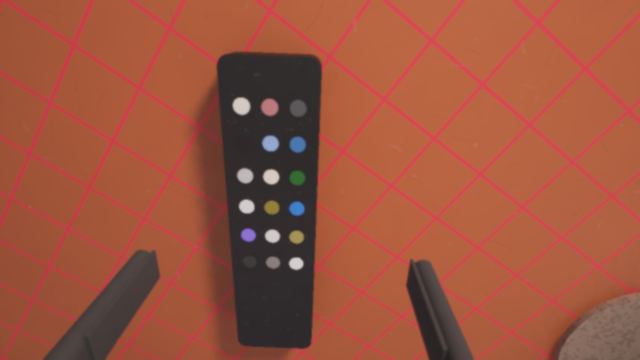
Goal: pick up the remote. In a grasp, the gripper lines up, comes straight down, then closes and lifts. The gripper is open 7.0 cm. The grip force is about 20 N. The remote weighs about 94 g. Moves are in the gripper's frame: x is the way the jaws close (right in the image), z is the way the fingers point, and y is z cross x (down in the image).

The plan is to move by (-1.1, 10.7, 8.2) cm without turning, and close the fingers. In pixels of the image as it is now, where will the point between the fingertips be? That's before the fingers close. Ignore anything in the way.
(283, 325)

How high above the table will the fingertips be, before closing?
0.2 cm

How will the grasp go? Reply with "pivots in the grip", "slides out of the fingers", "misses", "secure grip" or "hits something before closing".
secure grip

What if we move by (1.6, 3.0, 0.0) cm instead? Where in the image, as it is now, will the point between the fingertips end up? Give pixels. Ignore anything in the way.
(335, 347)

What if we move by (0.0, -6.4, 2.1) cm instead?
(288, 20)
